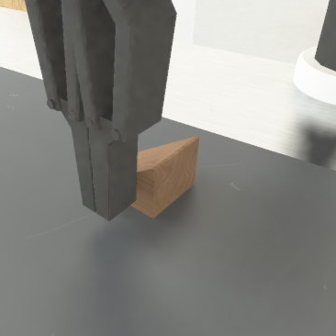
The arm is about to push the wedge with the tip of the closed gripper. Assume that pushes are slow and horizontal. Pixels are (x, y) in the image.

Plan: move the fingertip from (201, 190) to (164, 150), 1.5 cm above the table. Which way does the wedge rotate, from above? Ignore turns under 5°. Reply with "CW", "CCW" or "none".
CCW
